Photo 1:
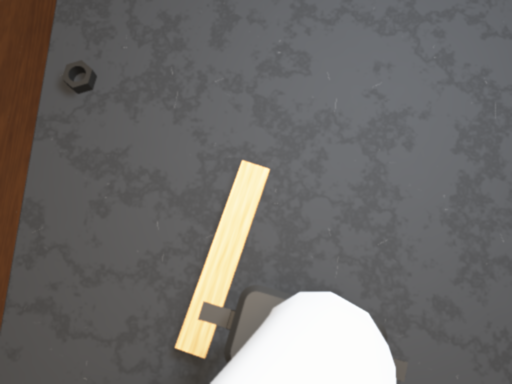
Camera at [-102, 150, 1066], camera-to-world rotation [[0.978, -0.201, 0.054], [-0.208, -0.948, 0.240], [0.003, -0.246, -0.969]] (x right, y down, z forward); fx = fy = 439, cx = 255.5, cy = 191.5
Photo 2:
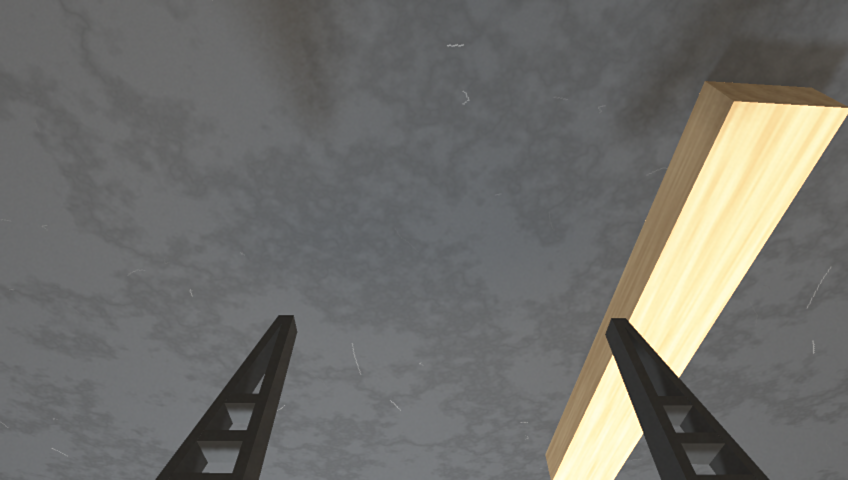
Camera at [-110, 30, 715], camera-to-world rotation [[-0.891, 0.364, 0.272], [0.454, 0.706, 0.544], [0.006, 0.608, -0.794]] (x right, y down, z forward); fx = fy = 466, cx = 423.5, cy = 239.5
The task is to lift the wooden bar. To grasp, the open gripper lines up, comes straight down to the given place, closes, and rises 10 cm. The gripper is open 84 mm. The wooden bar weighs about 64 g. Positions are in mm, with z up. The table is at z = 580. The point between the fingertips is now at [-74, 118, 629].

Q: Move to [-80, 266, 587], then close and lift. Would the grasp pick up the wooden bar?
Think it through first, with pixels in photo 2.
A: Open fingertips: [499, 434] and [663, 435]
Their height above the table: 7 mm
Way in: clear.
The fingers overlap it by 9 mm from their tips.
Width at the pads: 32 mm
Once gripped, the pads press on it about 5° from head-on.
Weight: about 64 g
Center of mass: [643, 343], 72 mm horizontally from the middle of where it's gripped
The pads can hold that.
Answer: Yes

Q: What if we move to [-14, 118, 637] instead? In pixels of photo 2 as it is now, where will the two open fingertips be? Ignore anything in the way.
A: [120, 408] and [410, 409]

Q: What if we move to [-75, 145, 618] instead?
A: [357, 348] and [619, 350]
